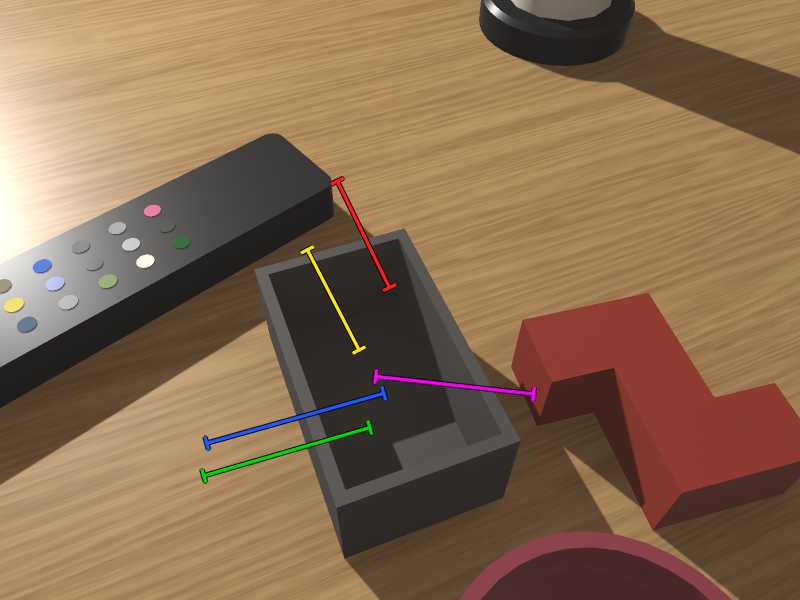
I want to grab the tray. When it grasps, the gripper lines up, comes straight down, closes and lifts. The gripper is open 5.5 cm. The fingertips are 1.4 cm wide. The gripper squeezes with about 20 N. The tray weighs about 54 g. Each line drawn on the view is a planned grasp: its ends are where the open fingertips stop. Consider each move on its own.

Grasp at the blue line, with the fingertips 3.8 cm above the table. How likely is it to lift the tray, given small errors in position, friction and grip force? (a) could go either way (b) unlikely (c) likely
c

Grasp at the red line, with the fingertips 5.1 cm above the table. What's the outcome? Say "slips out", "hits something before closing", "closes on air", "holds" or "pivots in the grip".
closes on air

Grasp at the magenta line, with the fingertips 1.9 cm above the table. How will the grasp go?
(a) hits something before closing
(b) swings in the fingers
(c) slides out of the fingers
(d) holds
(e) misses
a
